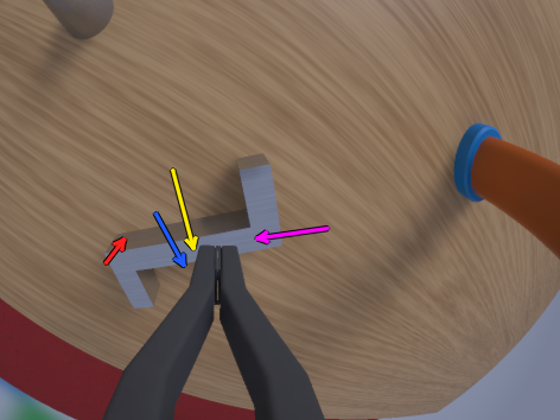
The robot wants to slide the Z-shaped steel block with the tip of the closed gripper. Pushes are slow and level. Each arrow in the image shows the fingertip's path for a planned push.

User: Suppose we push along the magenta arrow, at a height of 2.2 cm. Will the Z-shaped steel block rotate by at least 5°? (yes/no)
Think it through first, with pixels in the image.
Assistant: The push goes from (327, 228) to (257, 238).
In the image, it goes mostly left.
The center of mass is at (190, 240). Projected to the push's height, it's at (189, 244).
The push's line passes through the center of mass.
Pushing left, through the center of mass, slides it with almost no turn.
Answer: no
